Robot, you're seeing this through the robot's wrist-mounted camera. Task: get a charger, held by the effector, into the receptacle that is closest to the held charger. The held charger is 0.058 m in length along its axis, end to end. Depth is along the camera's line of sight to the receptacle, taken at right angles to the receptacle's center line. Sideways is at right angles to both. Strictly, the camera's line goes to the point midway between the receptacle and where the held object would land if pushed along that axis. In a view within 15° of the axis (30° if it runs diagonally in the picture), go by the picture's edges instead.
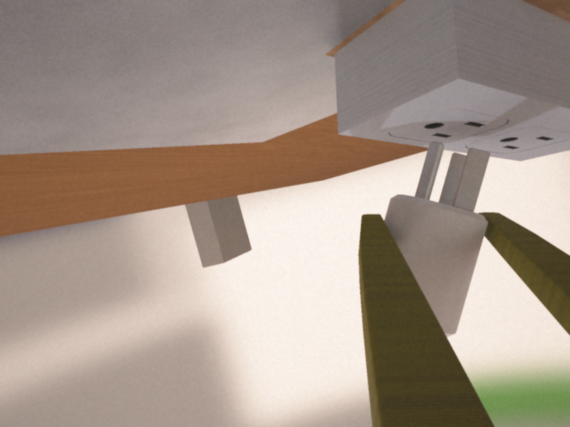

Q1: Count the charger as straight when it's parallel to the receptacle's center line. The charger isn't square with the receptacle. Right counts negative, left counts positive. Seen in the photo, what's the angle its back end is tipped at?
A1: 18.8°
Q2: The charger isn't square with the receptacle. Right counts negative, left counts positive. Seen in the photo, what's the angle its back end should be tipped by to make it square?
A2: -18.8°
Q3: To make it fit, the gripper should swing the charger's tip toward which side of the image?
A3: Left
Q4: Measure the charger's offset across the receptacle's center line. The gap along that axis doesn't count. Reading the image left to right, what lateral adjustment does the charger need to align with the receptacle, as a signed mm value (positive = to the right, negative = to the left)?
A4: -2.0 mm
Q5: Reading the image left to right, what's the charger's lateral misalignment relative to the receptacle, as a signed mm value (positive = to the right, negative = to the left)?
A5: +2.0 mm
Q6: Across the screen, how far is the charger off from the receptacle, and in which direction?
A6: 2.0 mm to the right
